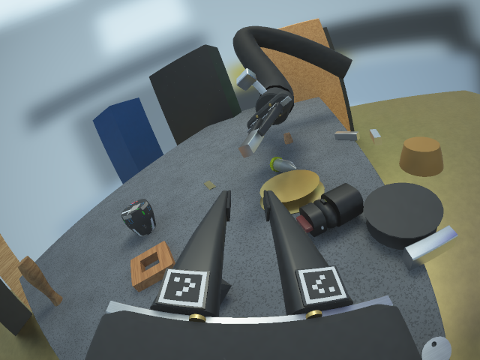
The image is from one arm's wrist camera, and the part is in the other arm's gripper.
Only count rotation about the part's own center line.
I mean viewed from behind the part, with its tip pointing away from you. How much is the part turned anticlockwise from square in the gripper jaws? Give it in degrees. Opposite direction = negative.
17
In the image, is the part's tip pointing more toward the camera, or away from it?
toward
